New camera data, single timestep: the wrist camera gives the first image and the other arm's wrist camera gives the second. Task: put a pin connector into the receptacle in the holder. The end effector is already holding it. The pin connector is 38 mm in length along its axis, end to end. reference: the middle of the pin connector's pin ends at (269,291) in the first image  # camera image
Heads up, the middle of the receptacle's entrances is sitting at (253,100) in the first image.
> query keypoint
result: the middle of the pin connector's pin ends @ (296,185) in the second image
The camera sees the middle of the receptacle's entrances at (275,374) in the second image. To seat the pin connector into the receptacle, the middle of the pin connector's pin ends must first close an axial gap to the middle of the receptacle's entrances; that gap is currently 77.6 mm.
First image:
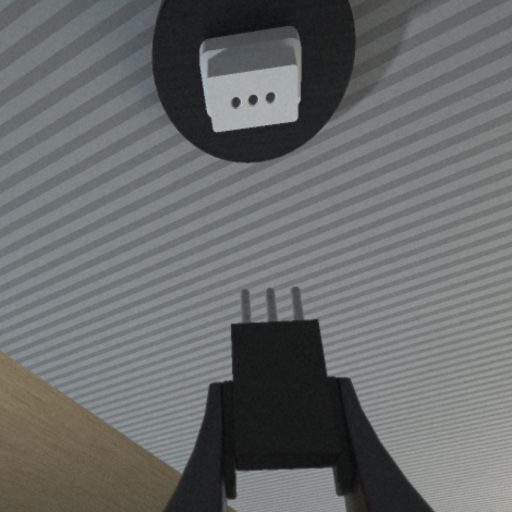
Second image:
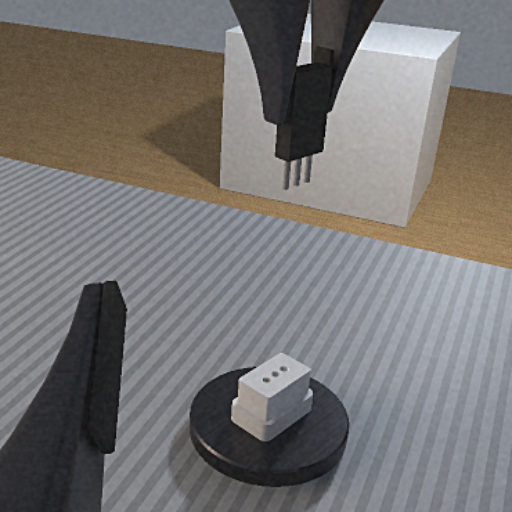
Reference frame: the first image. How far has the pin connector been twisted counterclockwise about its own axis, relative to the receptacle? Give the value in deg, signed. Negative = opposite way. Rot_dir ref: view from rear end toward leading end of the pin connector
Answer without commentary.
-4
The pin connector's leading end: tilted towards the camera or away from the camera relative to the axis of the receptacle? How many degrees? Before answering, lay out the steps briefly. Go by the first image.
Leading end at (269,291)
30 mm back along its center line: (282,420)
If it were straight, that would be at (281,420)
The difference has a component of 0.2 px away from the camera
At about 2.89 px/mm, that's 0.2 / 2.89 = 0.1 mm
Its rear end leans asin(0.1 / 30) = 0° that way
So: 0°
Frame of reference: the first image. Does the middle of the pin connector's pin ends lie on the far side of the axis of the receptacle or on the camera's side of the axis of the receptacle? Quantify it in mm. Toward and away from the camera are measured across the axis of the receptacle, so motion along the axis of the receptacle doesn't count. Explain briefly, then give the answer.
The first image: leading end at (269,291), receptacle at (253,100)
The second image: leading end at (296,185), receptacle at (275,374)
Let g be the gap along the axis, d the offset away from the first image's camera, and s the offset to the right in the first image
s ≈ -0.2 mm
In the first image it looks 33.5 mm out along the axis: 0.44 g + 0.9 d = 33.5
In the second image it looks 61.8 mm out along the axis: 0.8 g + 0.35 d - 0.49 s = 61.8
Solving: g = 77.4 mm, d = -0.6 mm
So: Camera's side, 0.6 mm
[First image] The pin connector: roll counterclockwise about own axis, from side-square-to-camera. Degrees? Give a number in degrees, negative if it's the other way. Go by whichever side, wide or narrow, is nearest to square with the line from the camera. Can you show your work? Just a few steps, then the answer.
Across its leading end, its midline runs from (240,293) to (299,289)
Square to the camera, that would run from (240,294) to (299,287)
So it's rolled about 5° clockwise
So: -5
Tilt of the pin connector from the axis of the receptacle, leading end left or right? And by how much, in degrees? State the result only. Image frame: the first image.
0°
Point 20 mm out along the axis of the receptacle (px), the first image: (256,138)
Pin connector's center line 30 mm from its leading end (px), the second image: (305,93)
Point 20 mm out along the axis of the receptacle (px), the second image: (279,330)
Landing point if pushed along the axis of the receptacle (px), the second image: (277,375)
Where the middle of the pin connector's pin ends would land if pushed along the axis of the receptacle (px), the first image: (252,97)
